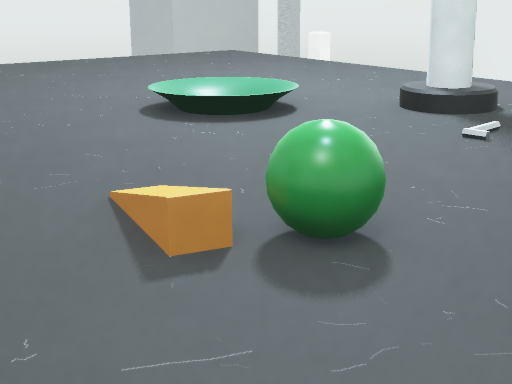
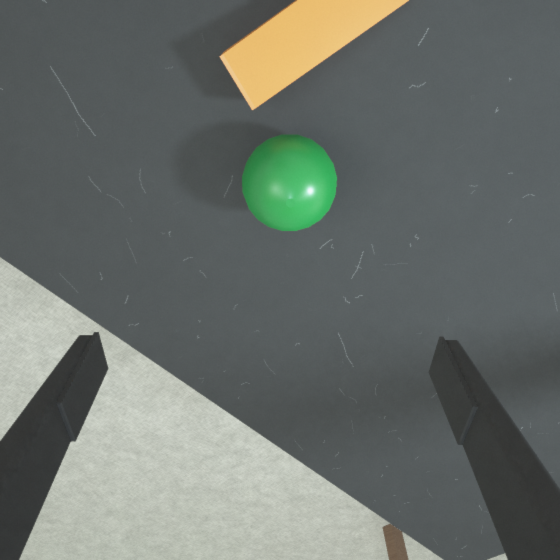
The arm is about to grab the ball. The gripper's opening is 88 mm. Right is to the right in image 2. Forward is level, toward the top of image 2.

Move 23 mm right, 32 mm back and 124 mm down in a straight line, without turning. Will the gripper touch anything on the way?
No
